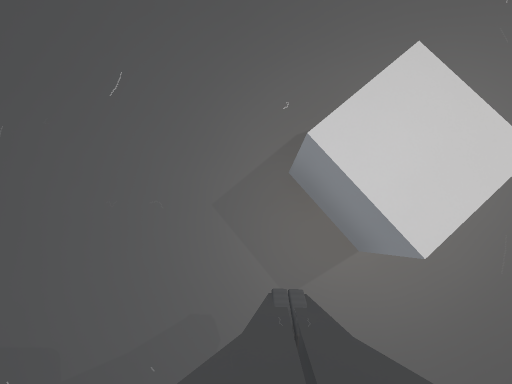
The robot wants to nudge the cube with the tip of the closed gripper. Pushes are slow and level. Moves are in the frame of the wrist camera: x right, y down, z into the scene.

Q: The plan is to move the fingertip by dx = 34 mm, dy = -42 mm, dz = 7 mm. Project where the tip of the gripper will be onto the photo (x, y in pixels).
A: (381, 180)

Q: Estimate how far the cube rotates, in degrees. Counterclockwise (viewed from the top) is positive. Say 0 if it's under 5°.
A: 0

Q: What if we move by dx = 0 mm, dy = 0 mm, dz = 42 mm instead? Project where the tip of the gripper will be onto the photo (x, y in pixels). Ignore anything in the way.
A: (276, 270)

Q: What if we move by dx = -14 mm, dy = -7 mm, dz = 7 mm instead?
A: (243, 279)

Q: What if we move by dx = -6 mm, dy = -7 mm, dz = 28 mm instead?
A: (265, 262)

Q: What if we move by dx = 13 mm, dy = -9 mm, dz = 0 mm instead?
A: (326, 280)

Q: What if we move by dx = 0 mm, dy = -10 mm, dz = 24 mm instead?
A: (279, 259)

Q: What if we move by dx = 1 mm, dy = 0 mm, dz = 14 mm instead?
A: (285, 291)
